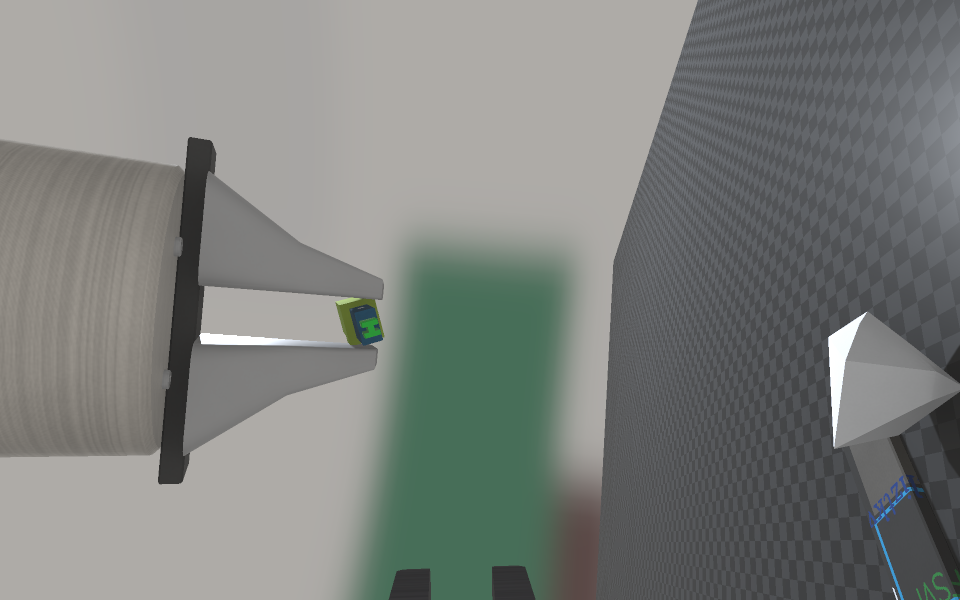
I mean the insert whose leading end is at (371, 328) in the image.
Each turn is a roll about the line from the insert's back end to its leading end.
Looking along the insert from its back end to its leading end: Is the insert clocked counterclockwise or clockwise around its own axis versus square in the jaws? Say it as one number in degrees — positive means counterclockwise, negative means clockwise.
-20
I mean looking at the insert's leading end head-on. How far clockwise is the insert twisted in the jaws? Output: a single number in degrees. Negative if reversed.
-20
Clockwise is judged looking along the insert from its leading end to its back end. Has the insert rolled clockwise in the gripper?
no
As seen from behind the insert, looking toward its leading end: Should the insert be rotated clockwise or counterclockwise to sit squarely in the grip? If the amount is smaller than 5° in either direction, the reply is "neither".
counterclockwise
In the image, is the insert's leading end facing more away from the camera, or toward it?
toward
